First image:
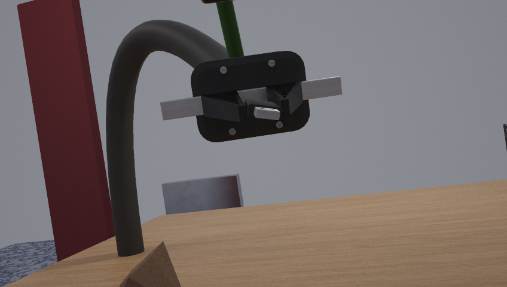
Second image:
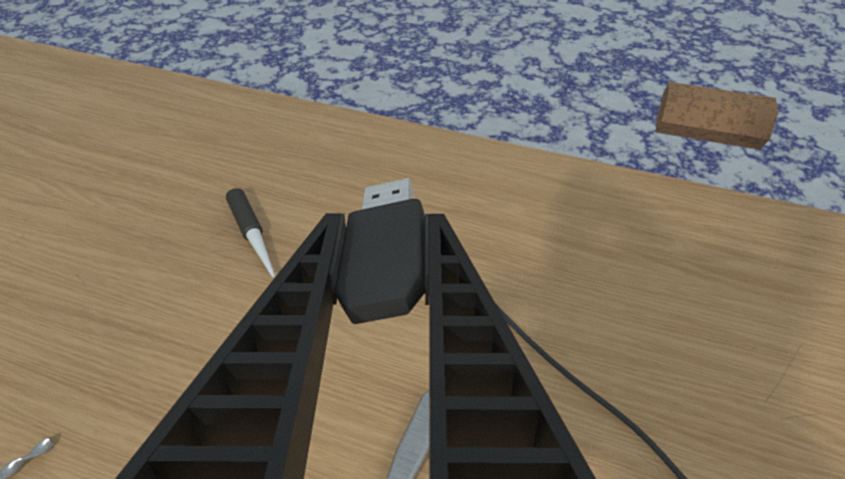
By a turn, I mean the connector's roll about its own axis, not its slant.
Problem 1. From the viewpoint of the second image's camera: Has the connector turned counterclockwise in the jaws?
Yes
